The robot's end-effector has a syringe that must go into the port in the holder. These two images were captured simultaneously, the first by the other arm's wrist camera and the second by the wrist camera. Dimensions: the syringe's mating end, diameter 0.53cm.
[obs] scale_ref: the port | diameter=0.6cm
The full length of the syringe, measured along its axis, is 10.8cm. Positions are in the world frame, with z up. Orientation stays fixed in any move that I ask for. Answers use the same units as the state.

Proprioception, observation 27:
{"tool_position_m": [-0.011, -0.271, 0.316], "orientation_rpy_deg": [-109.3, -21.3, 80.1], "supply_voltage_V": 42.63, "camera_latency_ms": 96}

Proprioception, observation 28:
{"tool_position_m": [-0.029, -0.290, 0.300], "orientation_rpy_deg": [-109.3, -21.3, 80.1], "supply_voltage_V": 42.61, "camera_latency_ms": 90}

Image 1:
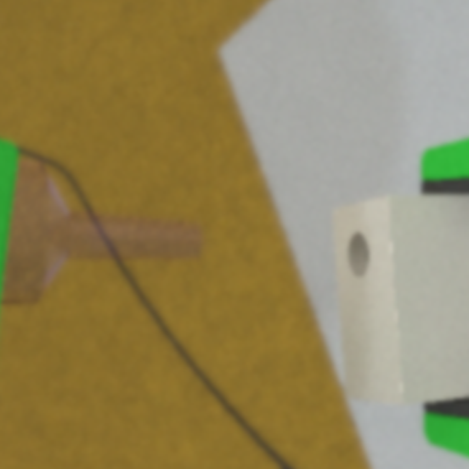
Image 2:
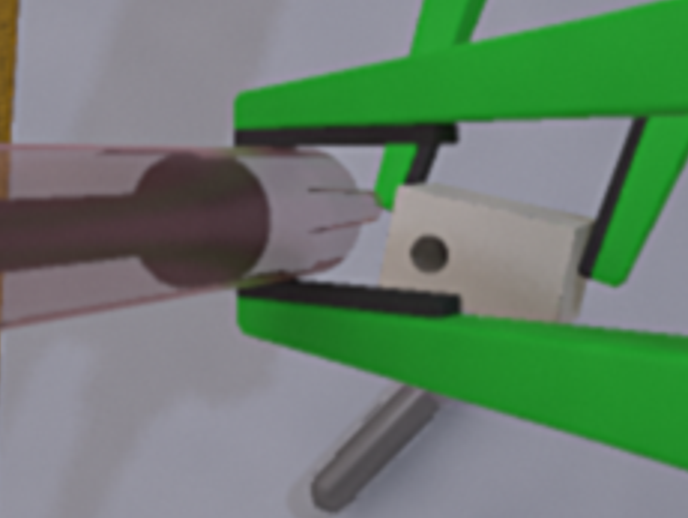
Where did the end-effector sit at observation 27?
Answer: [-0.011, -0.271, 0.316]
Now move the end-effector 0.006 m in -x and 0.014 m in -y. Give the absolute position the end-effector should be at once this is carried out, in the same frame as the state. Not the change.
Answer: [-0.035, -0.304, 0.300]
